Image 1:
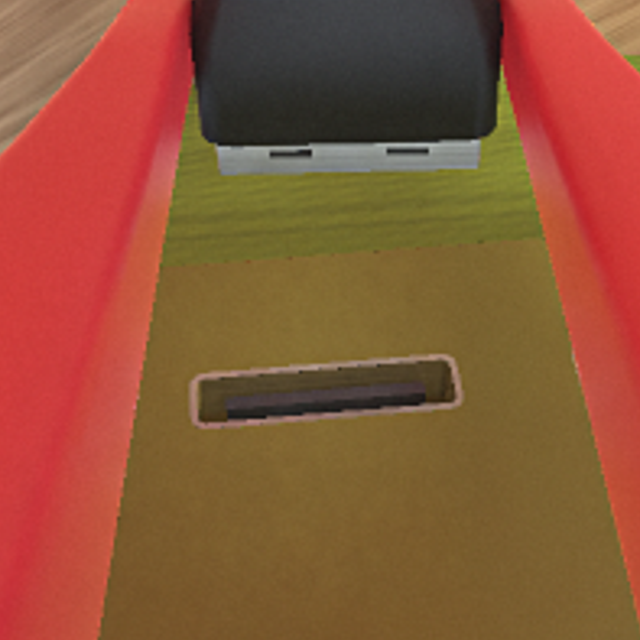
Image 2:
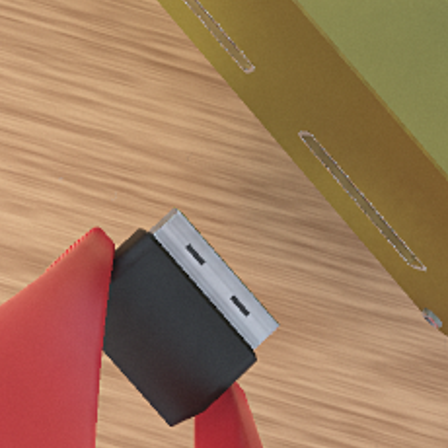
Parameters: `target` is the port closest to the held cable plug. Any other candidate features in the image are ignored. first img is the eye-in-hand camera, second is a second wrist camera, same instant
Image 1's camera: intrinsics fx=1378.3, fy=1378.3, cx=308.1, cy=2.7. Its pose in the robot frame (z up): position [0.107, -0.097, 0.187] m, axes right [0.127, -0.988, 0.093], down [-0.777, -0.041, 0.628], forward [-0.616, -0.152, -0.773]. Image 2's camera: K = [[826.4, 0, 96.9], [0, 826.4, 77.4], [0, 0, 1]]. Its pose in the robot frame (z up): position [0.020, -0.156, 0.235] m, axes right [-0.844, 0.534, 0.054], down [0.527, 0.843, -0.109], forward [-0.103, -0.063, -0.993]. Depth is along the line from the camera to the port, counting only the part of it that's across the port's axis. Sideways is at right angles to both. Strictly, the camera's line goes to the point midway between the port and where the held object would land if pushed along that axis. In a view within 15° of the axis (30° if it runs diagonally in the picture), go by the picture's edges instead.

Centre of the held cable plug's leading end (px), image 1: (348, 156)
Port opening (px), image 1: (326, 390)
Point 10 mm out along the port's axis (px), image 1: (326, 335)
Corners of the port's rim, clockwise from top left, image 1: (196, 379), (449, 359), (457, 402), (197, 424)
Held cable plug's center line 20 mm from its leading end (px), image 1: (345, 14)
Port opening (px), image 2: (360, 200)
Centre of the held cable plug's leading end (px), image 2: (226, 265)
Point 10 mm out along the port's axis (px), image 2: (317, 239)
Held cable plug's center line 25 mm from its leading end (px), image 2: (124, 360)
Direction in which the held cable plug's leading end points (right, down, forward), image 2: [0.75, -0.66, 0.11]
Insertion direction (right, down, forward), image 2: [0.76, -0.63, 0.11]
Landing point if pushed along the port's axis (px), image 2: (321, 181)
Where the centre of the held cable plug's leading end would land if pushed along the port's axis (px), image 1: (346, 295)
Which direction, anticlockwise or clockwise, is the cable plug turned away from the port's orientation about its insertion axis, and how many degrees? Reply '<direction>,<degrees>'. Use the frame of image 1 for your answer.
clockwise,5
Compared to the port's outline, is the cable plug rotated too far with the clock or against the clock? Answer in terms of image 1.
with
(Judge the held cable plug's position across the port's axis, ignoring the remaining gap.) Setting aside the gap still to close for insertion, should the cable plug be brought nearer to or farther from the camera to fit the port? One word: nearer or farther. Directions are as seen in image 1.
nearer
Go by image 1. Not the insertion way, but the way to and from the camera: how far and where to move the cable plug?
13.4 mm closer to the camera
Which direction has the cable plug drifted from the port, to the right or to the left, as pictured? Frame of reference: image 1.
It has drifted to the right.
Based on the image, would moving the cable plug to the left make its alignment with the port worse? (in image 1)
No
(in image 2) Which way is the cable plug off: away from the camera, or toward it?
away
